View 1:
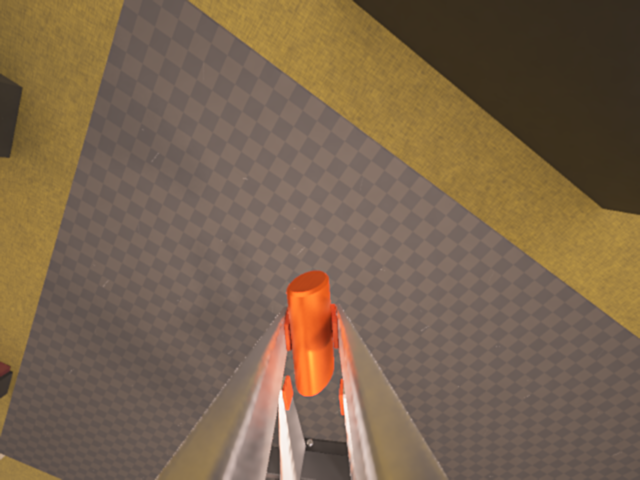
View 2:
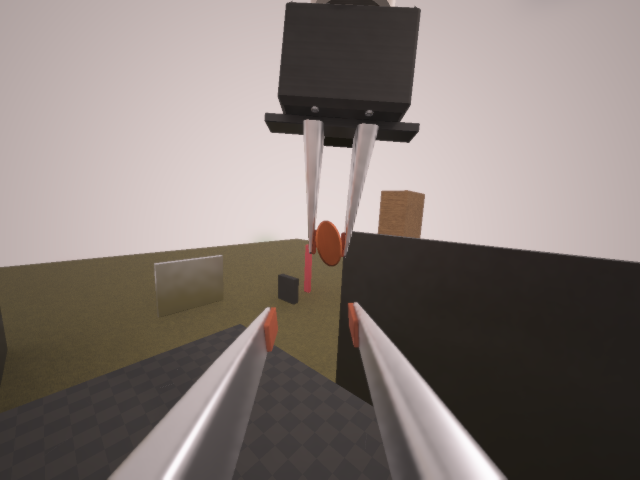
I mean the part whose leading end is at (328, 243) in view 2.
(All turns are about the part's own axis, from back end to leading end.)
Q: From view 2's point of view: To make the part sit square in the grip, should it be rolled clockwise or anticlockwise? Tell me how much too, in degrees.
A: 16° clockwise

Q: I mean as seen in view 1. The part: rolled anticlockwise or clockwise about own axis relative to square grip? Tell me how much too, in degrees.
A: 16° clockwise

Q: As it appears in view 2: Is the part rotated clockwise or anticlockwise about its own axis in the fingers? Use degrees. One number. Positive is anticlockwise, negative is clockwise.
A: 16
